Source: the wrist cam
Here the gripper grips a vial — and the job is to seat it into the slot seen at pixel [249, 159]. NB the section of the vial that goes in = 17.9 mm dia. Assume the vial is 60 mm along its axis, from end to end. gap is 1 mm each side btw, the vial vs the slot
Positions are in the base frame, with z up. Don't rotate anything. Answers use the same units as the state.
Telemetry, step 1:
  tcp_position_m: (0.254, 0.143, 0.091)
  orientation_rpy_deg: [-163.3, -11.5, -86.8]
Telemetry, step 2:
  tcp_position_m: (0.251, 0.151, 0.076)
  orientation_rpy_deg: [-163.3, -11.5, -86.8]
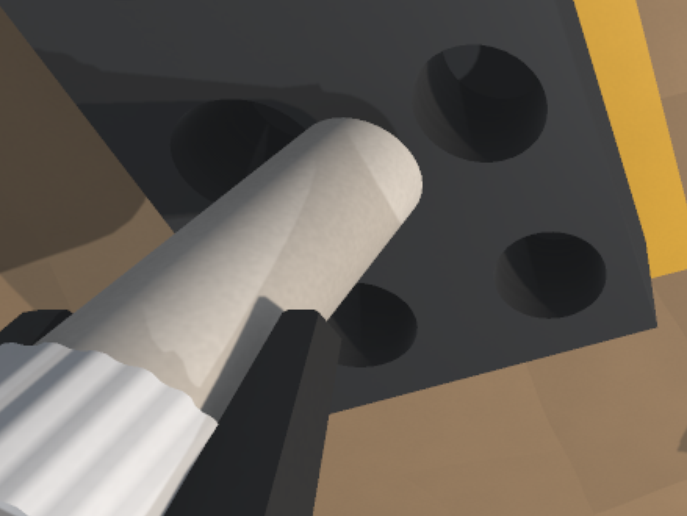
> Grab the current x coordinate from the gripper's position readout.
0.251 m
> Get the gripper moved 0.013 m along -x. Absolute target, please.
(0.238, 0.151, 0.076)
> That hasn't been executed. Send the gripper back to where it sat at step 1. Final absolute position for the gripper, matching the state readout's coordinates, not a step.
(0.254, 0.143, 0.091)
